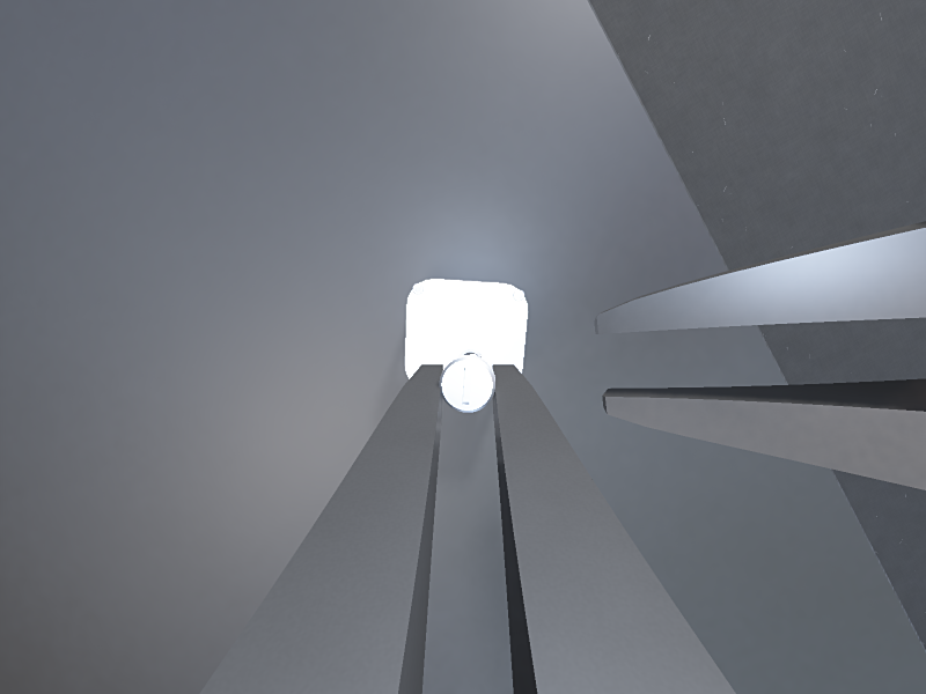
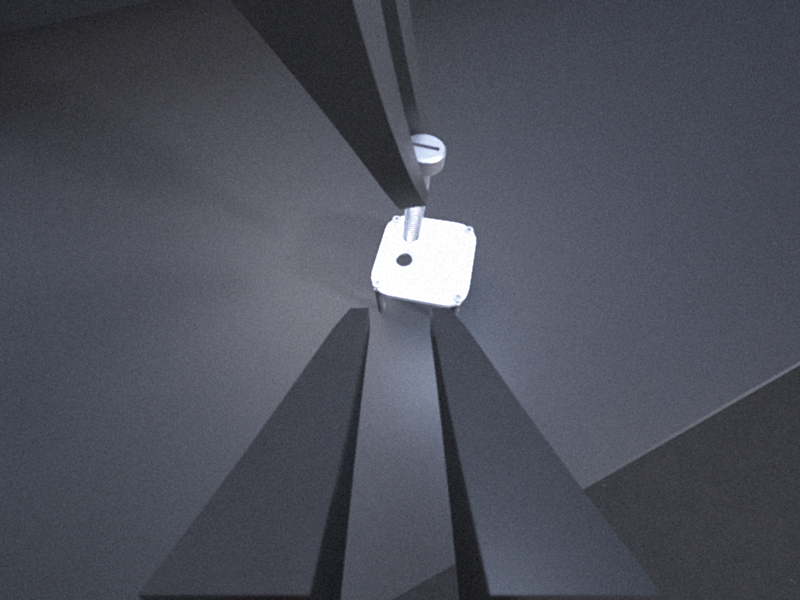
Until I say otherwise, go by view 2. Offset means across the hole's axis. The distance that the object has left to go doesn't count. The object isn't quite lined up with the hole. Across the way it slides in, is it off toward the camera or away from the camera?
toward

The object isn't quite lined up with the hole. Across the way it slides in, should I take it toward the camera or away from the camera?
away

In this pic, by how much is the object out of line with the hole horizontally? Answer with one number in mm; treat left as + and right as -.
-4 mm

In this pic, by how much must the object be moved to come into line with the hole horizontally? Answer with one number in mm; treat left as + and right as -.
+4 mm

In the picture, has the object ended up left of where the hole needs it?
No

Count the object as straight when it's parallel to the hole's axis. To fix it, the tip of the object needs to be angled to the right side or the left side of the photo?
It needs to be angled to the right side.

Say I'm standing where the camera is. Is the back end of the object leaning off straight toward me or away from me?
Away
